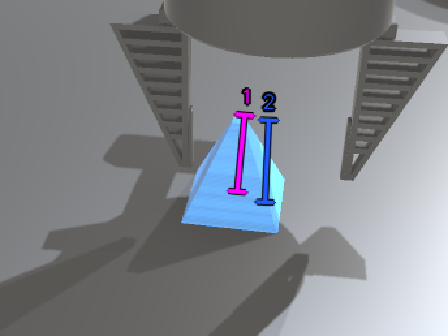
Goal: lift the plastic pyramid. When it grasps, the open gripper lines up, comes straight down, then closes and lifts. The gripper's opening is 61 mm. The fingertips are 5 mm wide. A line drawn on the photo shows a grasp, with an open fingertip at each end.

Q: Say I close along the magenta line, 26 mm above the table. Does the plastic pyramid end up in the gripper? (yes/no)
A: yes
